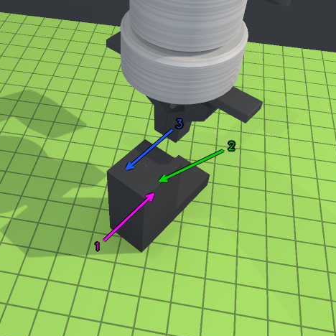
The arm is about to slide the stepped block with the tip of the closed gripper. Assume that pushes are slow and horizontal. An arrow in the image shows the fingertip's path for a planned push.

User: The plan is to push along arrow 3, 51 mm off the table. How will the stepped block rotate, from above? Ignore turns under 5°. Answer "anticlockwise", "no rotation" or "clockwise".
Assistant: anticlockwise
